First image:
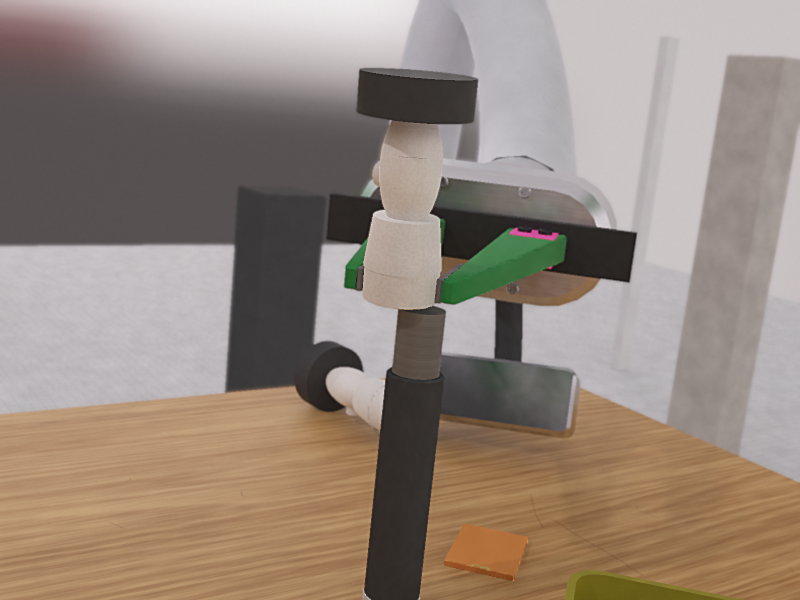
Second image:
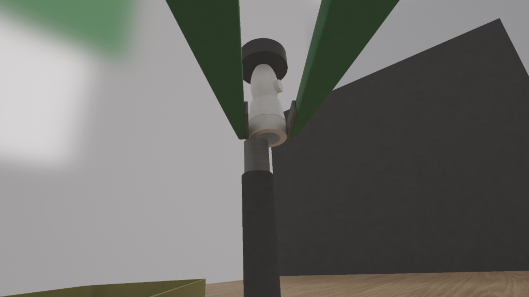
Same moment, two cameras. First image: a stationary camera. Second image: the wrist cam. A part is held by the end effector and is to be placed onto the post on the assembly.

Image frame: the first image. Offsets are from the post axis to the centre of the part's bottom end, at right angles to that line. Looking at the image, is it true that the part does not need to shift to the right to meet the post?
No
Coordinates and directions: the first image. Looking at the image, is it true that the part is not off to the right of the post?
Yes
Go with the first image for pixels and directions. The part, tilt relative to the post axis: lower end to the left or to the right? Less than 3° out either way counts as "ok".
ok
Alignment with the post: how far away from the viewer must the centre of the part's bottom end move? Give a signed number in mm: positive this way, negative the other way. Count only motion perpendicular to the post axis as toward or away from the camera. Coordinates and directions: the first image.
-1
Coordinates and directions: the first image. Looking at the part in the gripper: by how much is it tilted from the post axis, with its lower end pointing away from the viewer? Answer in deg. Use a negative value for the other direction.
5
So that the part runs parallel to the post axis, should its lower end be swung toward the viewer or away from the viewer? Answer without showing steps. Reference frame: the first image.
toward
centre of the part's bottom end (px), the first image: (399, 298)
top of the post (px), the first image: (422, 309)
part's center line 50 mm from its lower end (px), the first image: (414, 126)
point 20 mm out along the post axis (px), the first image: (429, 241)
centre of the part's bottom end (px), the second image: (267, 139)
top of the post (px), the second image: (256, 142)
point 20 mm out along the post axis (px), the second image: (254, 112)
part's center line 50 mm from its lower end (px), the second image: (263, 73)
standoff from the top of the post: 2 mm
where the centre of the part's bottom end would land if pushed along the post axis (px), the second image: (268, 142)
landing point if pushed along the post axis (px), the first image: (399, 305)
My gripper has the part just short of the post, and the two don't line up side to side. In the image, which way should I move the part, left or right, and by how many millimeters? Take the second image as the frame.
Left, 7 mm
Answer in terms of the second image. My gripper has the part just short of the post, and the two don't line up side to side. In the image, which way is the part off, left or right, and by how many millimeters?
Right, 7 mm
